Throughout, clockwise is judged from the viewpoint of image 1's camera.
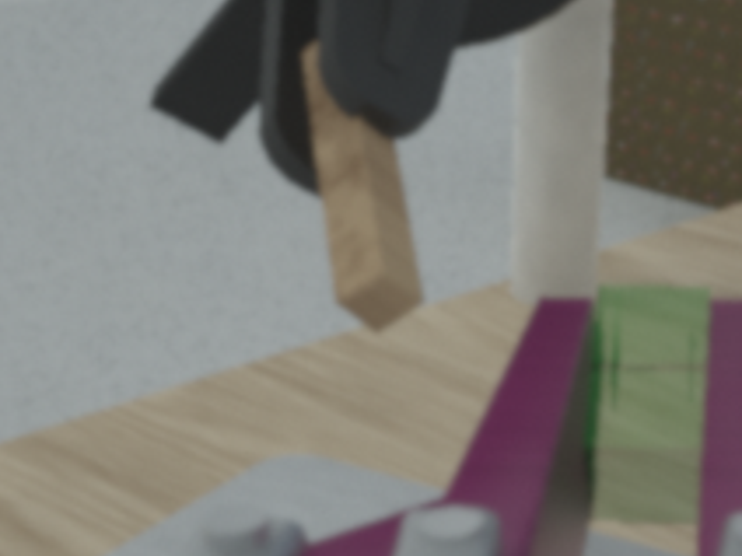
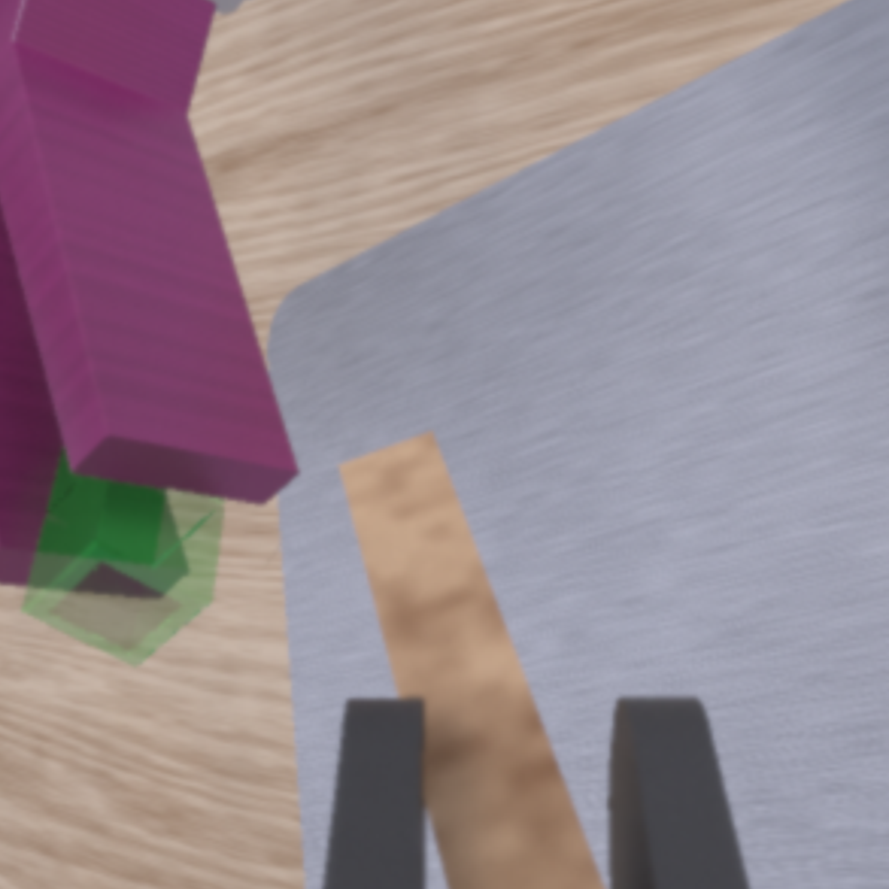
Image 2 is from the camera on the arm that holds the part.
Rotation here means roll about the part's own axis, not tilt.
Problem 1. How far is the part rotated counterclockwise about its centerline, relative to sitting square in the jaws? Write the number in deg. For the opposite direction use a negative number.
-17
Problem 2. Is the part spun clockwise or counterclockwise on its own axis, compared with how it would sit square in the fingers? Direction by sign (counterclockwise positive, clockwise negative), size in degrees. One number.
-17
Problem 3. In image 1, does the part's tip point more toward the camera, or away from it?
toward
